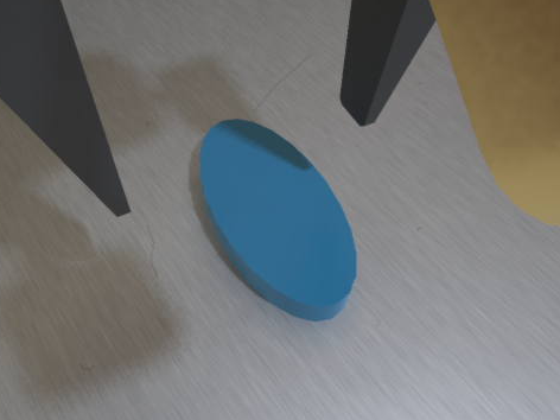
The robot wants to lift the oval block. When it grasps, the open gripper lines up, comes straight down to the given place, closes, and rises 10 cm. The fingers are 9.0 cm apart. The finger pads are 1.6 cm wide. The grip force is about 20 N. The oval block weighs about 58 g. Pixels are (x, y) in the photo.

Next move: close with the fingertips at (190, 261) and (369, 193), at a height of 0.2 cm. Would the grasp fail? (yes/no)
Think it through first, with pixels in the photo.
Way in: clear.
The fingers overlap it by 1.2 cm from their tips.
Width at the pads: 5.2 cm
Once gripped, the pads press on it head-on.
Weight: about 58 g
Center of mass: (272, 210), 0.7 cm horizontally from the middle of where it's gripped
The pads can hold that.
Answer: no
